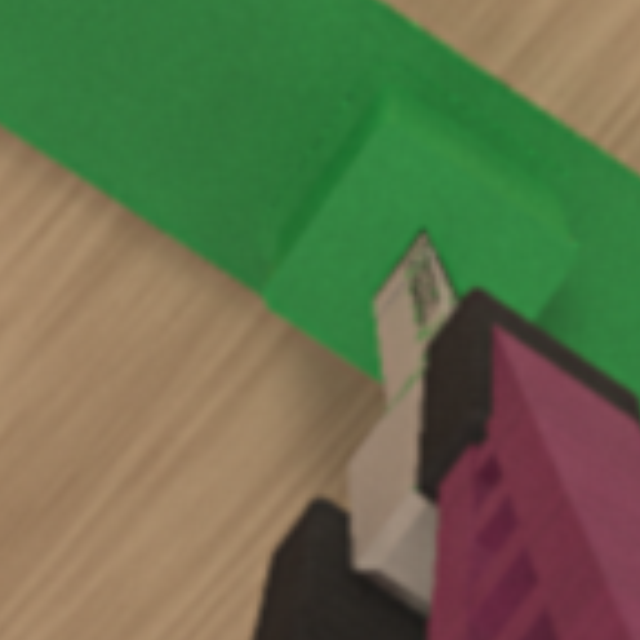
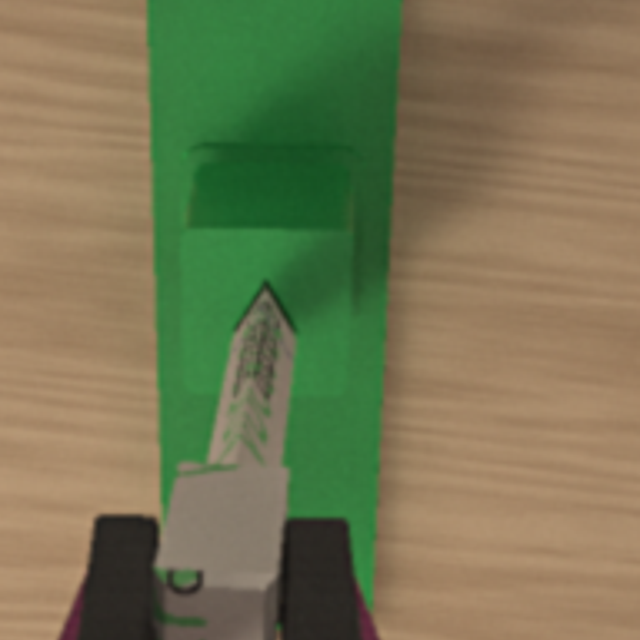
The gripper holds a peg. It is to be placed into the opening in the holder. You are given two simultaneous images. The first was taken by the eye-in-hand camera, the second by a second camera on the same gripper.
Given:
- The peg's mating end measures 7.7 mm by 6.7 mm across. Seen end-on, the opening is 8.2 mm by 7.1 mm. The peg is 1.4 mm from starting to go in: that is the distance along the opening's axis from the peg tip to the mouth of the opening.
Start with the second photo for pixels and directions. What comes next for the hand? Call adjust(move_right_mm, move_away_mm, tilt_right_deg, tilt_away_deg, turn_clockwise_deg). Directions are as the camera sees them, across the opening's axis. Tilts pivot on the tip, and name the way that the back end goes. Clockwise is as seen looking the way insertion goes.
adjust(0.0, -0.1, 2, 2, -1)
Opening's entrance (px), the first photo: (419, 276)
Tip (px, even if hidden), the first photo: (418, 279)
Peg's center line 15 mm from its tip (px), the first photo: (427, 319)
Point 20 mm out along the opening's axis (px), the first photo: (421, 332)
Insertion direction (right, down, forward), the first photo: [-0.03, -0.13, 0.99]
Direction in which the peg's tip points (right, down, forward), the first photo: [-0.07, -0.13, 0.99]
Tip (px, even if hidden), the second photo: (265, 320)
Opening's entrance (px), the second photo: (265, 314)
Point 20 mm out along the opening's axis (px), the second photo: (260, 384)
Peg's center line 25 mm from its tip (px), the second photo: (251, 404)
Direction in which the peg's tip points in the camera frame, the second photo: [0.08, -0.50, 0.86]
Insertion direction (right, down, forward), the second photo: [0.05, -0.53, 0.85]
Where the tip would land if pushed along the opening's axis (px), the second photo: (265, 315)
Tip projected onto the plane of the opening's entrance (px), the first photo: (418, 275)

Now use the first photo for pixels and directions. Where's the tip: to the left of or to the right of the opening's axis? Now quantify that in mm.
Left, 0.1 mm
